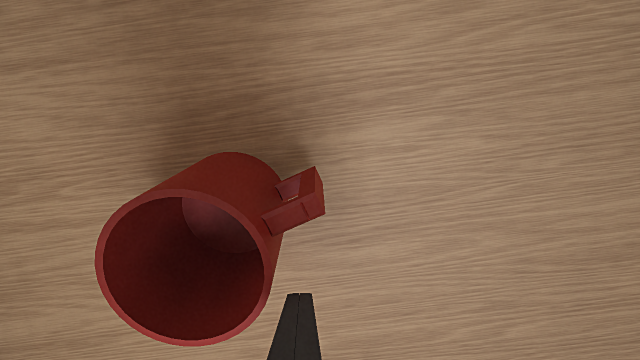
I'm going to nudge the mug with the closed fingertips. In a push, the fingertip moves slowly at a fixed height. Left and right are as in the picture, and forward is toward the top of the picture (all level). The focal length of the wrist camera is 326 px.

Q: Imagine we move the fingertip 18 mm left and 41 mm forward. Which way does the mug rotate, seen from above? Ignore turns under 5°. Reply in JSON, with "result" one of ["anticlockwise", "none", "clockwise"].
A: {"result": "anticlockwise"}

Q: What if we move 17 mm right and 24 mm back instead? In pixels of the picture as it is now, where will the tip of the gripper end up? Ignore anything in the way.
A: [333, 337]

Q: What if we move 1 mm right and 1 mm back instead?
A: [302, 298]

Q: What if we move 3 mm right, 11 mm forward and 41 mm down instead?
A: [308, 240]

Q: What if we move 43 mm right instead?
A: [386, 295]
